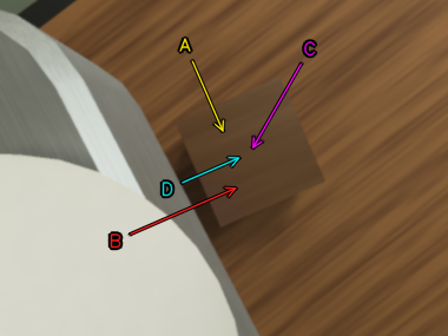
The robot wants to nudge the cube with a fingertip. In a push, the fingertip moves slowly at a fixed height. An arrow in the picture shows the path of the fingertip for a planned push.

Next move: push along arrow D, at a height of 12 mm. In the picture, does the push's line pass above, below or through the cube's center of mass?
Through it

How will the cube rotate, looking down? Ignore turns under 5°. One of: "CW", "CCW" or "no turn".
no turn
